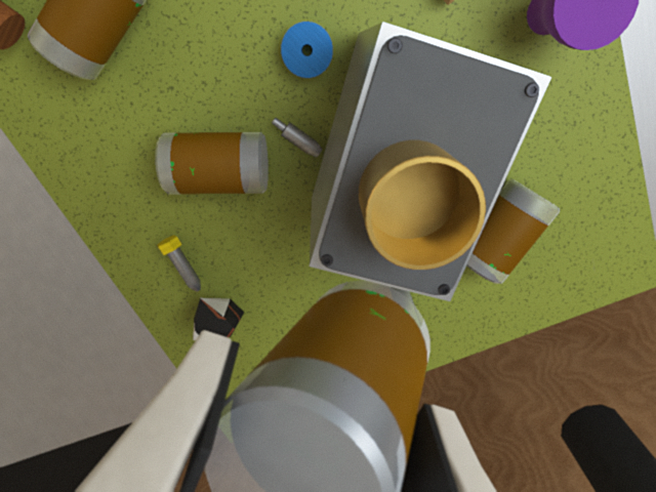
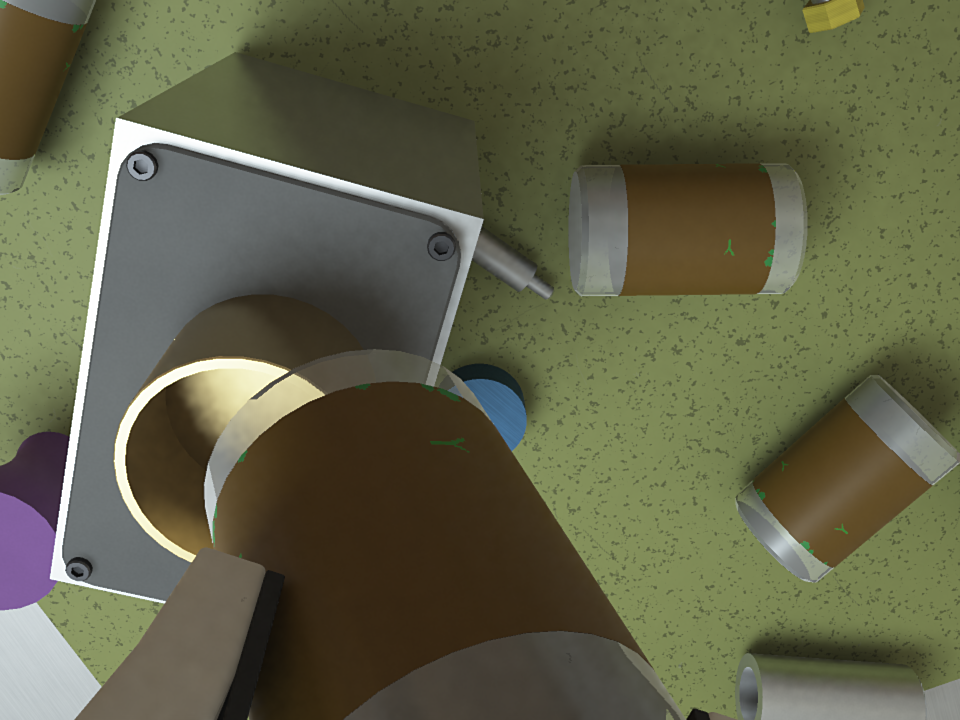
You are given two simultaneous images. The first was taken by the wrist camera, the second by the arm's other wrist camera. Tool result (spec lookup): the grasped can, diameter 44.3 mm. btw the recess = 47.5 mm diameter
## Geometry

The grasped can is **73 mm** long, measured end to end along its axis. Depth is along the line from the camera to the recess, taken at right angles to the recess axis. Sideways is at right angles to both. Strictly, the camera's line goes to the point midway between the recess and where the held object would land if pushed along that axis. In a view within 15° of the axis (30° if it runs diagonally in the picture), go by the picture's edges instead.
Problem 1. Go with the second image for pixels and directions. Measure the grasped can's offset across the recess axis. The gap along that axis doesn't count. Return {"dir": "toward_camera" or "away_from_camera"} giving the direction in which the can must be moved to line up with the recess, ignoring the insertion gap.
{"dir": "away_from_camera"}

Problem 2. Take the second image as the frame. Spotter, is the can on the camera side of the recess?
Yes

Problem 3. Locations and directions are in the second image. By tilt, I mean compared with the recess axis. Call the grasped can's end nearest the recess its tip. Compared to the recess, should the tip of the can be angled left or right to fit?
Right.

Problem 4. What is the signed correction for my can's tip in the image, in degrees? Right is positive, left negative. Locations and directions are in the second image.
21°

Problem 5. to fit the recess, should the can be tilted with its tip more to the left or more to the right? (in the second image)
right

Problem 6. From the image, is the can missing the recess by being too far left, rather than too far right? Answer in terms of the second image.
No

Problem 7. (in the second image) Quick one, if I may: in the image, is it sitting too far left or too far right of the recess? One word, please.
right

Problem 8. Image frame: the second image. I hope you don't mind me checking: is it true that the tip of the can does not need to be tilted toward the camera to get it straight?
Yes

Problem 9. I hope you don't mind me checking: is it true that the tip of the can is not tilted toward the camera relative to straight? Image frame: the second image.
No

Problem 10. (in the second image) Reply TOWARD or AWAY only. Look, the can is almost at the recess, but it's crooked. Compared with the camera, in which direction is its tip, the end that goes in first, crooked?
TOWARD
